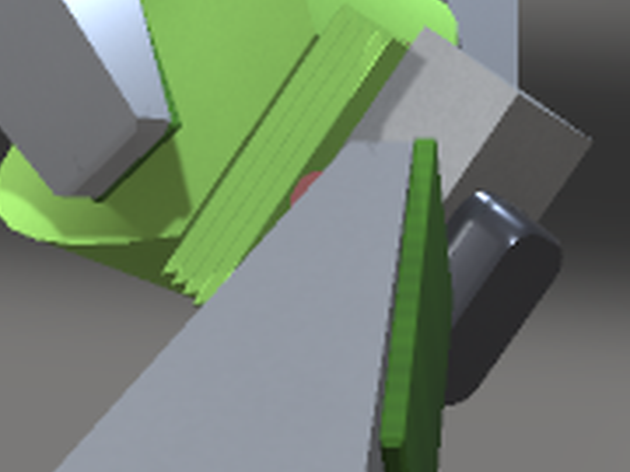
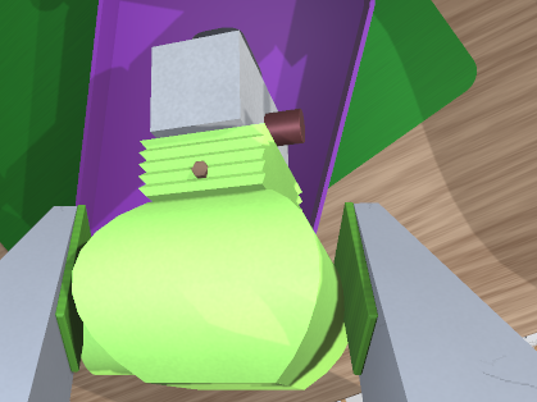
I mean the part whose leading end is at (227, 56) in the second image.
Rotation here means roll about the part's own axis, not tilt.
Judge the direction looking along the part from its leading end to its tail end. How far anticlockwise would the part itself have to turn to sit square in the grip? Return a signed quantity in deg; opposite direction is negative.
17

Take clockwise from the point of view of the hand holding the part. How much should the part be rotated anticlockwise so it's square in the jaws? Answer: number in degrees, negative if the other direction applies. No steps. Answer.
-17
